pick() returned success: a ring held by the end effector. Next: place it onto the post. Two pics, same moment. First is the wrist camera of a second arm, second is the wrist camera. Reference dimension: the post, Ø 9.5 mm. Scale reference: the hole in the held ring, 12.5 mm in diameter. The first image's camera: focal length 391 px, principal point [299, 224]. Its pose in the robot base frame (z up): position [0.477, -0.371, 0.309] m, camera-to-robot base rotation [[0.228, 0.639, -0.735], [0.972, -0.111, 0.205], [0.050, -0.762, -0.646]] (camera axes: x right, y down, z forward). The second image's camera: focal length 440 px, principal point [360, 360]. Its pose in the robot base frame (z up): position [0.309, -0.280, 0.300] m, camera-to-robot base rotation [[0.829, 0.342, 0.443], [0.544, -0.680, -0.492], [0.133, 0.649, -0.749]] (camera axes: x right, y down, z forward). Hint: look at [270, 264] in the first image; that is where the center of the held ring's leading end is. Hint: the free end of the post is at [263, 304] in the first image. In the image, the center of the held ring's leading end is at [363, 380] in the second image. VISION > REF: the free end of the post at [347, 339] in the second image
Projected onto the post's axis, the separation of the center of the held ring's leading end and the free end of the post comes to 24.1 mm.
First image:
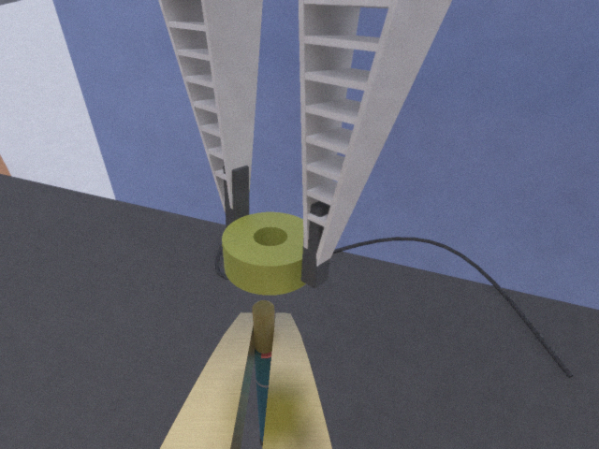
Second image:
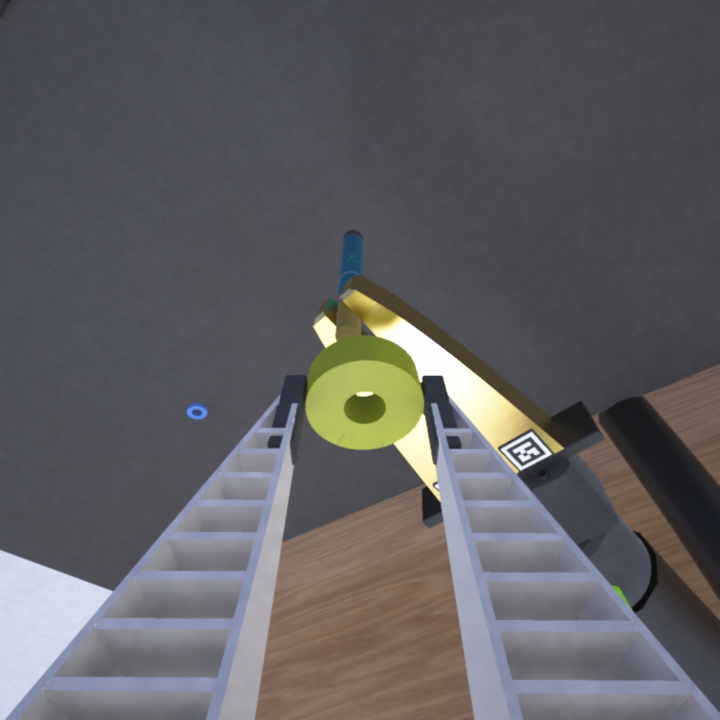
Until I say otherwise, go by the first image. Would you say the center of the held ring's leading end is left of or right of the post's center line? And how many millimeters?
Right, 3.7 mm

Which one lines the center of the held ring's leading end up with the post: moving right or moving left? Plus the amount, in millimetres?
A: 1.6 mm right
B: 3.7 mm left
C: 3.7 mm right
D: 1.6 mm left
B

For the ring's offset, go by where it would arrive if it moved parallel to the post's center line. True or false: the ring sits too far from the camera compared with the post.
False

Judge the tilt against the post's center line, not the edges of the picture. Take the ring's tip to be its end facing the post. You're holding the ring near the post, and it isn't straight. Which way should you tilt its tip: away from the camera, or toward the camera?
toward

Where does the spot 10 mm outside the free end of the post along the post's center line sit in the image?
[262, 286]

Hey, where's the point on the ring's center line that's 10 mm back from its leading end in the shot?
[270, 243]

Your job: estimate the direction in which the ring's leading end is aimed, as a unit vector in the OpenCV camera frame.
[-0.04, 0.84, 0.53]

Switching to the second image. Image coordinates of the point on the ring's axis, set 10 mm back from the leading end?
[364, 401]

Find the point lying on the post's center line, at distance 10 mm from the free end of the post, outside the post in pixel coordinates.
[346, 355]

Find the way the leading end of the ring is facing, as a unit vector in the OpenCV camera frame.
[-0.03, -0.58, 0.81]

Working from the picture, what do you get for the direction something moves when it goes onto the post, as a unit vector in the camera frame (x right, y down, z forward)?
[0.01, -0.58, 0.81]

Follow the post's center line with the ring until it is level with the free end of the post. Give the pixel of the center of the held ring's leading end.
[363, 339]

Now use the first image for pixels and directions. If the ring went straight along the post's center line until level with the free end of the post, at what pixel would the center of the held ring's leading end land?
[272, 311]
